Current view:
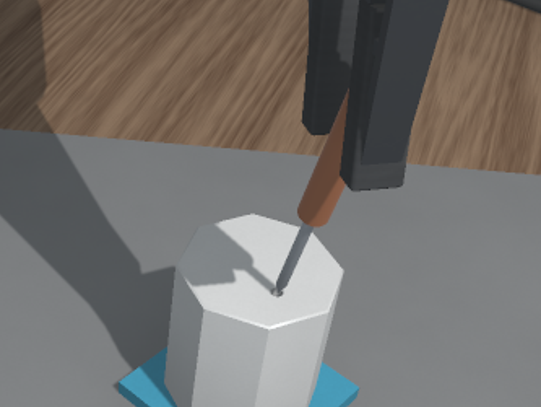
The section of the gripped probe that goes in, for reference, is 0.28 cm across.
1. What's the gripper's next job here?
Tilt the gripped probe's top 7.7 deg left and 12.6 deg away from the camera, pivoting on its leading end. Then guide it straight in.

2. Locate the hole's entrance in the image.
(276, 291)

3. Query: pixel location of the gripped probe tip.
(277, 292)

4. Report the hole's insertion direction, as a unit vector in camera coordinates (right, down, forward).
[-0.07, 0.76, 0.64]

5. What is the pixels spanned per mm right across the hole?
4.0

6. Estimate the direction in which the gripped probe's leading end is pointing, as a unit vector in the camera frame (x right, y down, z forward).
[-0.16, 0.58, 0.80]

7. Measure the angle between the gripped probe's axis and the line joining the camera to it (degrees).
35.4 deg

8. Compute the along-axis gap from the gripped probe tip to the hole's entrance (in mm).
0.2 mm

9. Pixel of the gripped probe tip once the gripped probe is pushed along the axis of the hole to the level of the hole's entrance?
(277, 292)

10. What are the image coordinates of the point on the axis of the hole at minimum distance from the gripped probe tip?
(276, 290)
